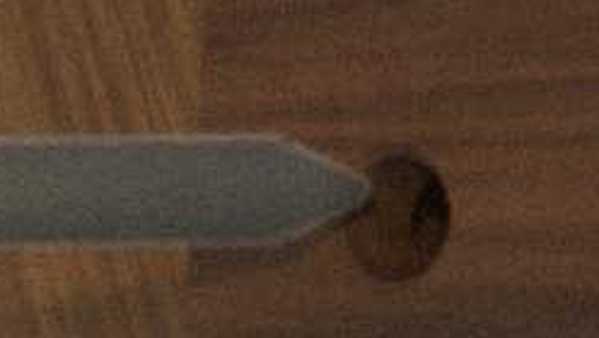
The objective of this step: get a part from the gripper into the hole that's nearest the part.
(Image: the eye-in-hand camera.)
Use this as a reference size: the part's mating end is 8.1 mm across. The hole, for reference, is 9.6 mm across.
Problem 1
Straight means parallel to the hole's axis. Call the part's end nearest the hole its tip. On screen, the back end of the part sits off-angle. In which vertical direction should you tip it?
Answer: Up
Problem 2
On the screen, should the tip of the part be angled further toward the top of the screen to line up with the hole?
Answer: No
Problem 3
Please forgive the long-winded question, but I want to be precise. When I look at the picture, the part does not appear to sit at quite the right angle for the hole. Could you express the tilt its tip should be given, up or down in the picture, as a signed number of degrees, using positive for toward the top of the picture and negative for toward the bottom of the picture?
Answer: -6°
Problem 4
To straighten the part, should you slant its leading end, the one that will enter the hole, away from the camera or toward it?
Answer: away
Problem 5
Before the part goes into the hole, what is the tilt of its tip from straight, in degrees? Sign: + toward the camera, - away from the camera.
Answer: +9°
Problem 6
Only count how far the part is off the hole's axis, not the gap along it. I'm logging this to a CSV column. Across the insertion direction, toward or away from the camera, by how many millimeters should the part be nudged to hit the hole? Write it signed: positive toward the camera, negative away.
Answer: 1
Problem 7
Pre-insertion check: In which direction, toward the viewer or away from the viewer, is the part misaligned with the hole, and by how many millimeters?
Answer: Away from the viewer, 1 mm
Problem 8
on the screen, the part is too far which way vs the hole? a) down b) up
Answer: b
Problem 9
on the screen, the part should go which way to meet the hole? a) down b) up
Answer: a
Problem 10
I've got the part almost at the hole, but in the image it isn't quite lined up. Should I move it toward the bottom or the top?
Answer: bottom
